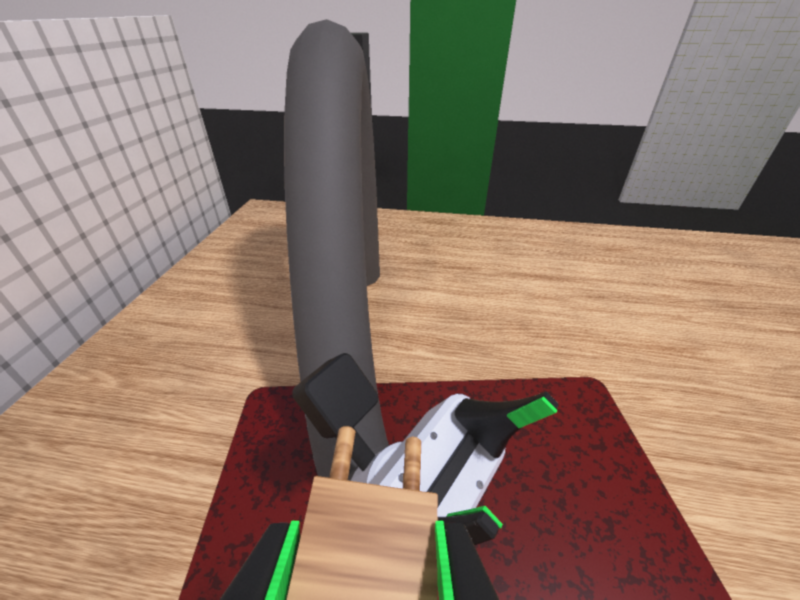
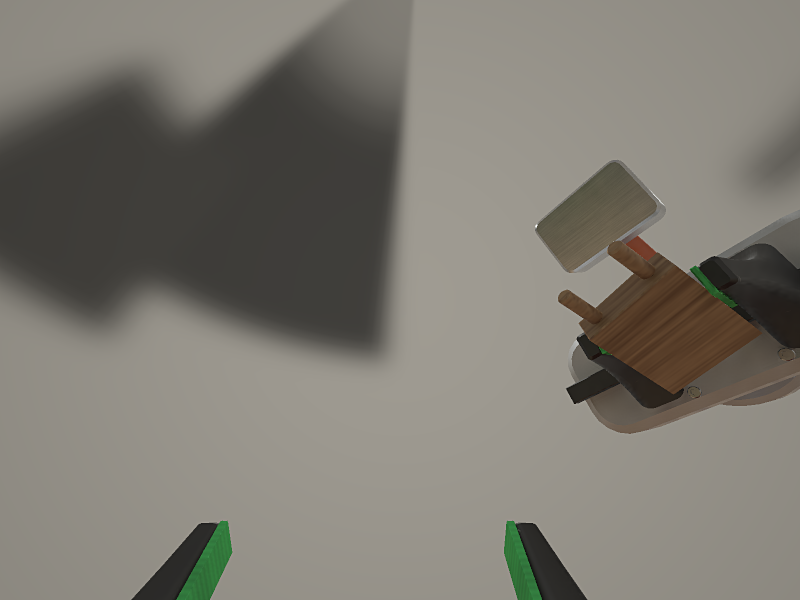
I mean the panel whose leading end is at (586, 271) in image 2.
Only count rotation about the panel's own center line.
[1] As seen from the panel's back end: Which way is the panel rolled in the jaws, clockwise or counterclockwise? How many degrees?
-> 10.6° clockwise
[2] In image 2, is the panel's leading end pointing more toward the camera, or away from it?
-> toward
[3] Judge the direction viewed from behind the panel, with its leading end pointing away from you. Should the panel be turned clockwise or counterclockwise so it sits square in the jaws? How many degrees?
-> 10.6° counterclockwise
